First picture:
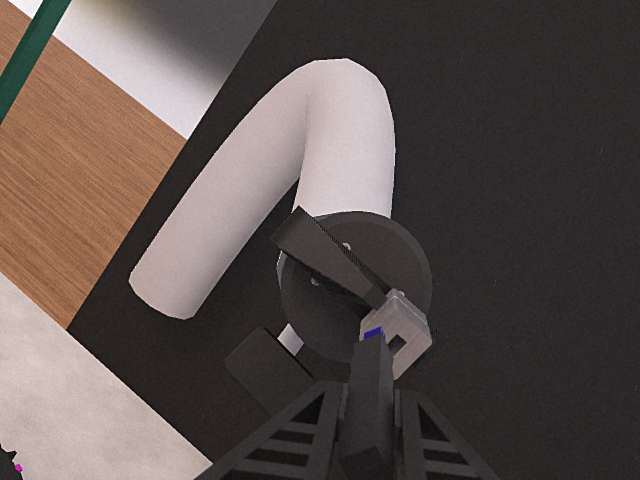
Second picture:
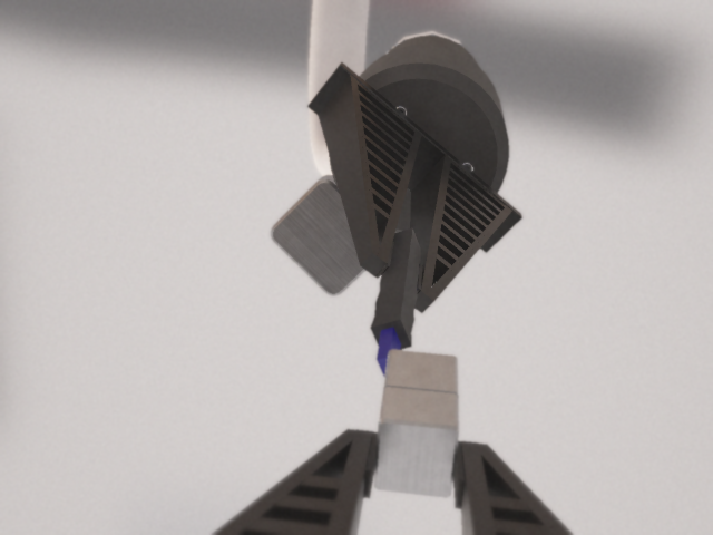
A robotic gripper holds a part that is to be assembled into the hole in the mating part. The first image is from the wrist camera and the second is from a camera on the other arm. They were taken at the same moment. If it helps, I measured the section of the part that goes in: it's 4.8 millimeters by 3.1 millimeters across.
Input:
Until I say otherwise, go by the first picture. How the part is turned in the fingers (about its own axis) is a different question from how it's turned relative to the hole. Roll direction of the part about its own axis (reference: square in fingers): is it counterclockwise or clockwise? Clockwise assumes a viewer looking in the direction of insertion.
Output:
counterclockwise
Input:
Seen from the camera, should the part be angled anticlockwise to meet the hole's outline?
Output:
Yes
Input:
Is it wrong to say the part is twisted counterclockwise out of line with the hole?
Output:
Yes
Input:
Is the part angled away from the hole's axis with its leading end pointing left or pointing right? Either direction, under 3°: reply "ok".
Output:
ok
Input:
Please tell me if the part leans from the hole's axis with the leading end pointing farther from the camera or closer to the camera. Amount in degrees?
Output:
closer, 2°
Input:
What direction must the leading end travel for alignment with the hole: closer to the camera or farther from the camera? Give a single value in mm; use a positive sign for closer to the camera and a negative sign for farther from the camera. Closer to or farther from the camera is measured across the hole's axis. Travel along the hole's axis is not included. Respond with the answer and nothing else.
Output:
-5
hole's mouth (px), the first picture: (395, 345)
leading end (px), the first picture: (374, 334)
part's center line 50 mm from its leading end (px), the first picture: (368, 424)
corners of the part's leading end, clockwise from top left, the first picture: (364, 332), (380, 325), (385, 336), (368, 342)
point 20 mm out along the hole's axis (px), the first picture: (397, 372)
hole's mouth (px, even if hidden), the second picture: (420, 385)
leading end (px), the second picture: (386, 367)
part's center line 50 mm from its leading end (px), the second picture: (402, 265)
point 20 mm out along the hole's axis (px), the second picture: (423, 337)
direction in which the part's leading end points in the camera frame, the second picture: [-0.12, 0.44, -0.89]
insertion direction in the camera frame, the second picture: [-0.12, 0.40, -0.91]
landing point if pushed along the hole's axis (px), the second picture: (384, 381)
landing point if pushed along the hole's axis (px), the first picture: (374, 328)
